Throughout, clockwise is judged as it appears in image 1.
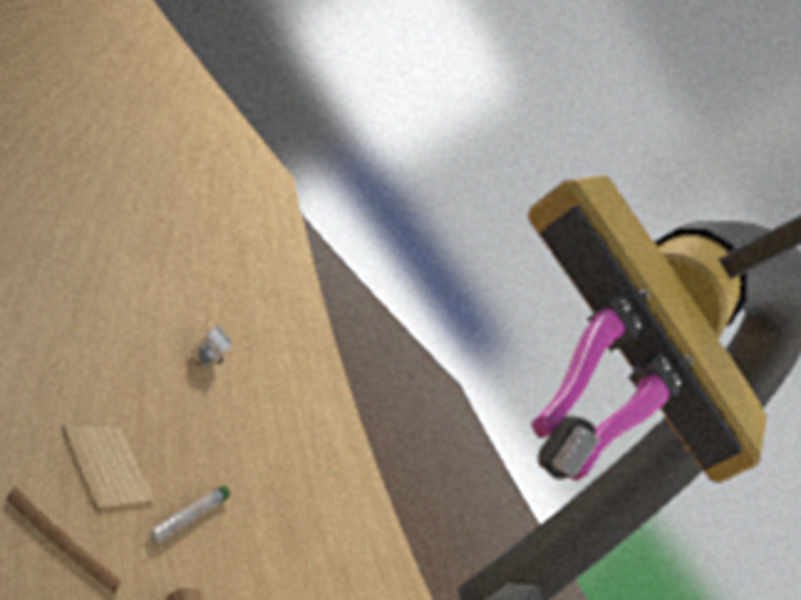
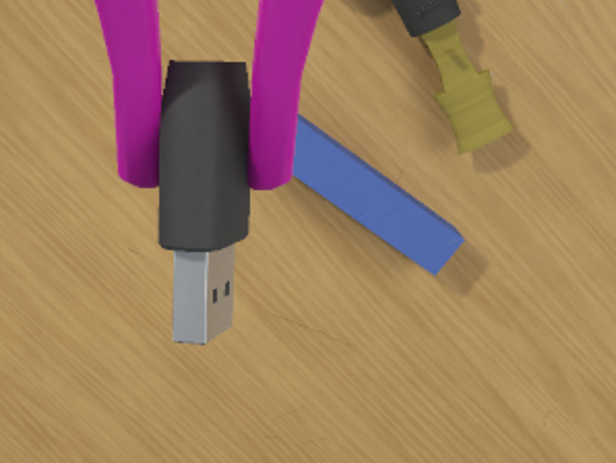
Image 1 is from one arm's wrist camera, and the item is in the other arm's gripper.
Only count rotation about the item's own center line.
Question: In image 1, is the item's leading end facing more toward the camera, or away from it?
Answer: Toward
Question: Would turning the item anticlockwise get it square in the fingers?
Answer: No
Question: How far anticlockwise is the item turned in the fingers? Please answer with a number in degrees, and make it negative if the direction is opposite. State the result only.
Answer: 18
